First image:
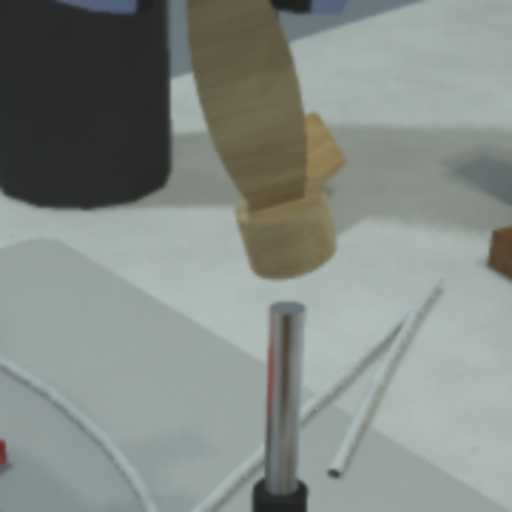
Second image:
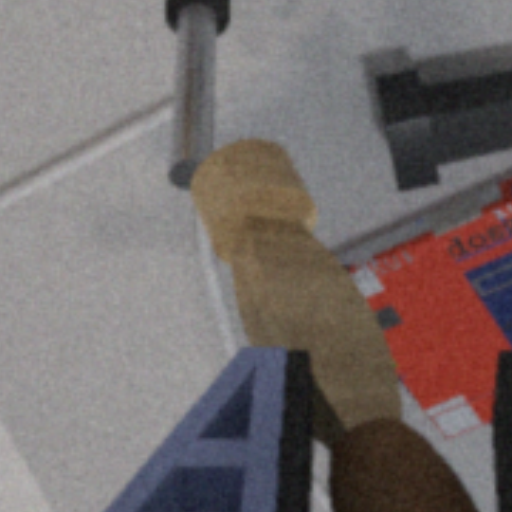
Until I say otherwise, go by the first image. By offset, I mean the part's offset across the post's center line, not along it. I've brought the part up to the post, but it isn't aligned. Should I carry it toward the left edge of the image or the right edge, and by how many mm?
The left edge, 0.6 mm

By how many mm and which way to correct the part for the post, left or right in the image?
0.6 mm left

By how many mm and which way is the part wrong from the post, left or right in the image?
0.6 mm right

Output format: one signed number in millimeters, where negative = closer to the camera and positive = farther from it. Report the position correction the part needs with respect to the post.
14.9

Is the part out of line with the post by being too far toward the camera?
Yes

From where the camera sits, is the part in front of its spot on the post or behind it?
in front

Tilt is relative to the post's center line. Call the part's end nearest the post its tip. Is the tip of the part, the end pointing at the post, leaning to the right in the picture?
Yes

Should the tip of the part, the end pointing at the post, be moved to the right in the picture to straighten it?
No

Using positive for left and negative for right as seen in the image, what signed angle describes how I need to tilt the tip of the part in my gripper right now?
16°

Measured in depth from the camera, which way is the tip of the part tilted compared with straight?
Away from the camera
